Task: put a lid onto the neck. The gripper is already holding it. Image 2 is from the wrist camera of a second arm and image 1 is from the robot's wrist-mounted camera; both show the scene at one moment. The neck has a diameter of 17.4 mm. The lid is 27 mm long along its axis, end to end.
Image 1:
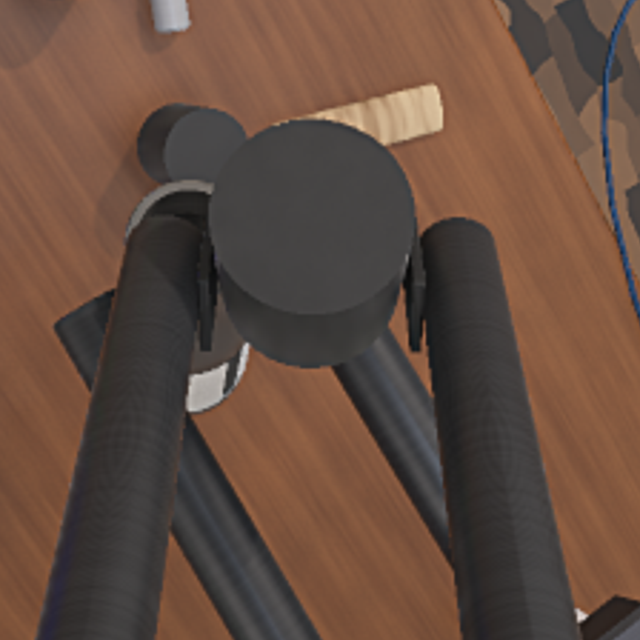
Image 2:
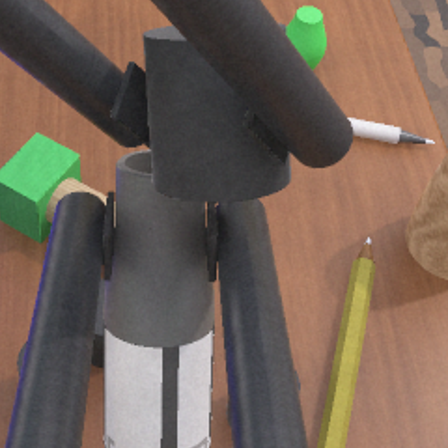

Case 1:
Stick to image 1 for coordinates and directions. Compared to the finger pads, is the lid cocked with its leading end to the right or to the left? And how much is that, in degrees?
0°
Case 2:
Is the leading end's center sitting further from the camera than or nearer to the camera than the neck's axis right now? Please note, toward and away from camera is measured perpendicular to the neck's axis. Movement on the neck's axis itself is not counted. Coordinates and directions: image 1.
nearer
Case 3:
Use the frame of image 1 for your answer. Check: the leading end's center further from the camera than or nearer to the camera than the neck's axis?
nearer
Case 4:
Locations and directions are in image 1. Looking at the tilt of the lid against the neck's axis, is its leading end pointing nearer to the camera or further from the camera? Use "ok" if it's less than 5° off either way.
ok
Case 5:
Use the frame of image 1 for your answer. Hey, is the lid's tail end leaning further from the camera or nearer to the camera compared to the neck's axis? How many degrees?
1° nearer
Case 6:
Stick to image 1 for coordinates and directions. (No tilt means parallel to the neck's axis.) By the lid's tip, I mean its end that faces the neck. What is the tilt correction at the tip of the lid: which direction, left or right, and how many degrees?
Left, 5°
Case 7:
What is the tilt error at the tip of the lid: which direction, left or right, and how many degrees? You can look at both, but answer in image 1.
Right, 5°
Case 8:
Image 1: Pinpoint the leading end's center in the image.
(310, 280)
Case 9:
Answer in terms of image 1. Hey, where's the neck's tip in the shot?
(188, 238)
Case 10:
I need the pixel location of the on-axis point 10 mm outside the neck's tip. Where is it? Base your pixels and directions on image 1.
(189, 213)
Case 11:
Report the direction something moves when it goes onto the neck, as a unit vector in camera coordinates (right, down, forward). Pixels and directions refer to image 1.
[-0.10, 0.42, 0.90]
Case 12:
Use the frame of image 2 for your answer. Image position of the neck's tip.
(161, 162)
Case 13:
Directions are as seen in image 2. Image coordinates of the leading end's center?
(221, 181)
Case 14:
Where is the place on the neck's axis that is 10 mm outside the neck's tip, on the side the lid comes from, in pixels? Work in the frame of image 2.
(162, 111)
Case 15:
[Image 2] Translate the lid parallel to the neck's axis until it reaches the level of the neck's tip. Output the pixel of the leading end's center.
(221, 187)
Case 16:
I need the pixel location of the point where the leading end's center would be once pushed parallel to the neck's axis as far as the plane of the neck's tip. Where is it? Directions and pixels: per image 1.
(309, 282)
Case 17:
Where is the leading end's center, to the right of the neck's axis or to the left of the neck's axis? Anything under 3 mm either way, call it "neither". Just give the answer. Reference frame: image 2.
right
